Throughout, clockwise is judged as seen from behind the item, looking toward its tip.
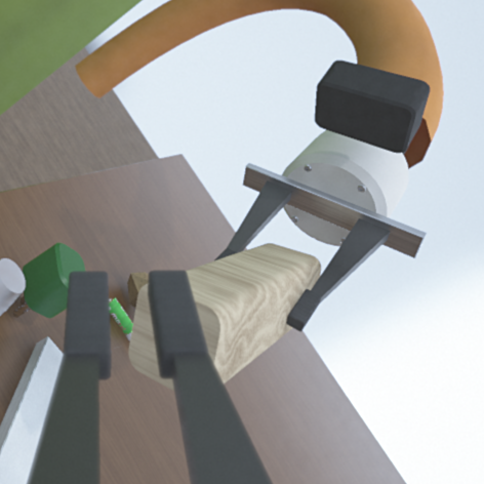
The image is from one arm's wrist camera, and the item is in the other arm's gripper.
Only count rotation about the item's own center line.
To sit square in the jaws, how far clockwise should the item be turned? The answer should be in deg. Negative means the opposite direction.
-9.8
